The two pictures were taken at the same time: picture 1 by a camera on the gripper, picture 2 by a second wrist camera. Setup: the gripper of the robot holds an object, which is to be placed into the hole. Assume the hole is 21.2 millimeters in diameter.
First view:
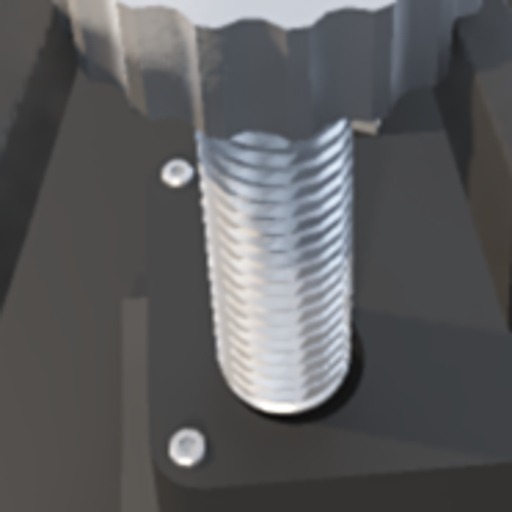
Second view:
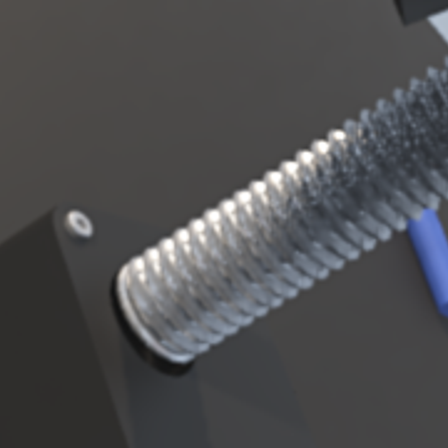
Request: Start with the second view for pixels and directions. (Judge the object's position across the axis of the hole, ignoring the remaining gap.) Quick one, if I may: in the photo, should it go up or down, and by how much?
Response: Down, 1.1 mm
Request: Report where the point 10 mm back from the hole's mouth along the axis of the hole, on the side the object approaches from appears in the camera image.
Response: (199, 294)
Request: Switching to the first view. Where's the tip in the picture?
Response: (284, 352)
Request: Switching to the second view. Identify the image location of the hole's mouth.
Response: (154, 322)
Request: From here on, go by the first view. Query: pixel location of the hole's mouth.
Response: (293, 355)
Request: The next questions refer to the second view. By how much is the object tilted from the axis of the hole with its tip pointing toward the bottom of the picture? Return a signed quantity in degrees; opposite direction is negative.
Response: 1
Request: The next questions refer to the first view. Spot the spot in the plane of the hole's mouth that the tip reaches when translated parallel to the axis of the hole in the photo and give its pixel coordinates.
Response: (284, 354)
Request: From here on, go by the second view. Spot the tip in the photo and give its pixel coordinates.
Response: (154, 314)
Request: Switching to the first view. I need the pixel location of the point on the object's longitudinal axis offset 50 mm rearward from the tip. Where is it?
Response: (274, 128)
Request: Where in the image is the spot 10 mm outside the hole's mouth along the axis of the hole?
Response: (294, 318)
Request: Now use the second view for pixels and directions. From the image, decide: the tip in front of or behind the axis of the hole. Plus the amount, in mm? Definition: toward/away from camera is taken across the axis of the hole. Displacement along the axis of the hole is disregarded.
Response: Behind, 0.9 mm
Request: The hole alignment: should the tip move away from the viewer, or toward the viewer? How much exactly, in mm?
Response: Toward, 0.9 mm
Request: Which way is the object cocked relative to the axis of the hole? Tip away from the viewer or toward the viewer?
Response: Toward
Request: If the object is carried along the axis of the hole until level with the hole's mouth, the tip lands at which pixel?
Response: (152, 315)
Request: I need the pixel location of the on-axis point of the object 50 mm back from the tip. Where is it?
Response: (393, 164)
